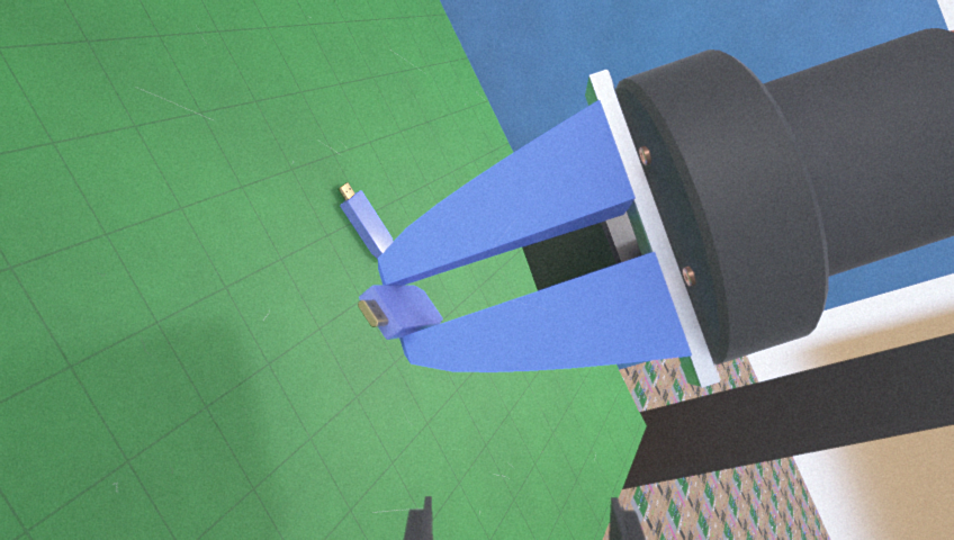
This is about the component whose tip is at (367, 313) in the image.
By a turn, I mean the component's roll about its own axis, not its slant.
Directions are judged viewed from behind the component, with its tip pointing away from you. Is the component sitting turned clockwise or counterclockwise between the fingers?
clockwise
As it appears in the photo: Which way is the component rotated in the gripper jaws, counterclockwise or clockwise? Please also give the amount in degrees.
18° counterclockwise
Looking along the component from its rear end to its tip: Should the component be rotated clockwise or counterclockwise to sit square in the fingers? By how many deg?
18° counterclockwise
